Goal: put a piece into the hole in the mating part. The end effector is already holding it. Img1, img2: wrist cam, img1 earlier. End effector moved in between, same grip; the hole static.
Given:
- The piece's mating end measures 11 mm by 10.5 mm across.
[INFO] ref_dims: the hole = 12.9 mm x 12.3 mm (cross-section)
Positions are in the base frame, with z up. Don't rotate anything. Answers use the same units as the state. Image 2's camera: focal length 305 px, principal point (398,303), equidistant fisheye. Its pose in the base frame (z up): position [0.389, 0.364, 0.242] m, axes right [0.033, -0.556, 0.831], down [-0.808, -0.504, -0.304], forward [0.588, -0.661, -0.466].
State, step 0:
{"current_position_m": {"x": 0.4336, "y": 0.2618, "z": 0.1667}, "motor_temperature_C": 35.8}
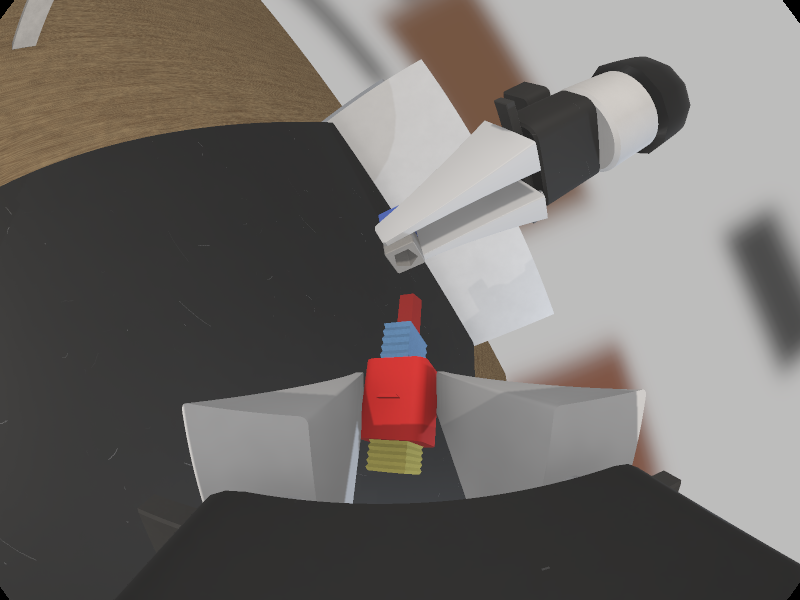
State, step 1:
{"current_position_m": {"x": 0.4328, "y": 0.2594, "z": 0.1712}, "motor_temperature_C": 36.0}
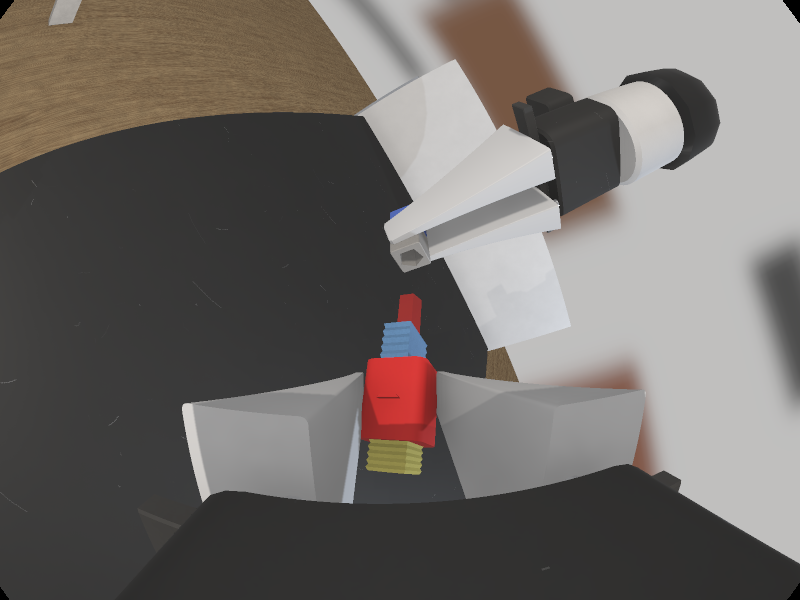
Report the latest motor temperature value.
36.0 C
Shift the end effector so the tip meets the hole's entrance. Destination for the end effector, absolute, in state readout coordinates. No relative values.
{"x": 0.4584, "y": 0.2613, "z": 0.1728}
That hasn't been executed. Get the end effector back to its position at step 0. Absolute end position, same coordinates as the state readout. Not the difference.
{"x": 0.4336, "y": 0.2618, "z": 0.1667}
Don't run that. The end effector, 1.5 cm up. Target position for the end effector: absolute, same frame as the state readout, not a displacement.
{"x": 0.4328, "y": 0.2594, "z": 0.1862}
